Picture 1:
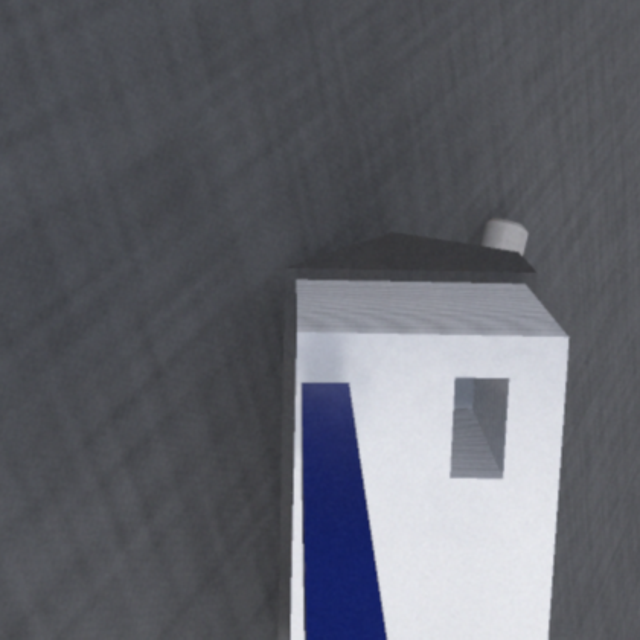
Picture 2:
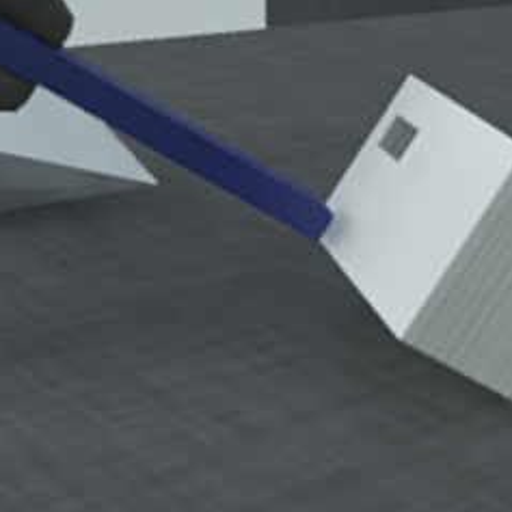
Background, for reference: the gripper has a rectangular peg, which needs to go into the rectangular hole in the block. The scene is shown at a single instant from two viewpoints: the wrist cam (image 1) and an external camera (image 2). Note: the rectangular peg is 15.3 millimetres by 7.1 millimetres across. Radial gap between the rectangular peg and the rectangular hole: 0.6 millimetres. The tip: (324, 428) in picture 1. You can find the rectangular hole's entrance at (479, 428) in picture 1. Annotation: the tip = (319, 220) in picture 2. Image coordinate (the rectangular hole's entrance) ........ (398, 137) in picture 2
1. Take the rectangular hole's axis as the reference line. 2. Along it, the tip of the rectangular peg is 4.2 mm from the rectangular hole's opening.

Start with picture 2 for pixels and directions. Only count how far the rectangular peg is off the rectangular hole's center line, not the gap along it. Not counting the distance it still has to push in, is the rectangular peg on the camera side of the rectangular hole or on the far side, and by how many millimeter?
On the far side, 3.3 mm.
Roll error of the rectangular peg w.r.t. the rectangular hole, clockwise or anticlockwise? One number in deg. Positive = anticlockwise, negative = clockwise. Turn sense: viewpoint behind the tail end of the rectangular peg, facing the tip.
+1
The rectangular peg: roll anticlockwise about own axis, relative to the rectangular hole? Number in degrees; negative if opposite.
+1
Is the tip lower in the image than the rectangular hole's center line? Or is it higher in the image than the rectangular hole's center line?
Lower
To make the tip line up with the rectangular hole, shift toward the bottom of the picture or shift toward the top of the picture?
Up
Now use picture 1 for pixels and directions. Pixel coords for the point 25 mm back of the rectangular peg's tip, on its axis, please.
(330, 506)
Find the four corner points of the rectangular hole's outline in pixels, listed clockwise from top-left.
(454, 377), (509, 378), (503, 479), (449, 478)
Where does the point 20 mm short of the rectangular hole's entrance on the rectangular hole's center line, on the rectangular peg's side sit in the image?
(504, 487)
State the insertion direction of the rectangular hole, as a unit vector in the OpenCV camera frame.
[0.00, -0.19, 0.98]
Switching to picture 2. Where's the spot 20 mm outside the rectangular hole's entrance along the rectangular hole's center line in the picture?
(321, 89)
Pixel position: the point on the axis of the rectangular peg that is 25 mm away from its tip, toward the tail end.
(219, 162)
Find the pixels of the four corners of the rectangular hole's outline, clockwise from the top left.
(397, 113), (420, 130), (398, 163), (376, 145)
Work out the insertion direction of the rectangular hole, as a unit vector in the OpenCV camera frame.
[0.73, 0.46, 0.51]
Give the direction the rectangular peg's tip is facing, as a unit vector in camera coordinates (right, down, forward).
[0.73, 0.46, 0.51]
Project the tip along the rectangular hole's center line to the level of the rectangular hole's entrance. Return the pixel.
(335, 229)
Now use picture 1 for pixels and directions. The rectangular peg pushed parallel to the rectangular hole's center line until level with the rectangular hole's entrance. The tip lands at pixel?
(323, 417)
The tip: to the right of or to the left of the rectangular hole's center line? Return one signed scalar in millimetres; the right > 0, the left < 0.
-22.7
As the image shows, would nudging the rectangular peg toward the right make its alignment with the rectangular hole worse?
No
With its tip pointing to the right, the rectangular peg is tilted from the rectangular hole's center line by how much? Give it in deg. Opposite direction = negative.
0
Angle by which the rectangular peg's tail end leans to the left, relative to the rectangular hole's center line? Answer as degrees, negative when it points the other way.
0
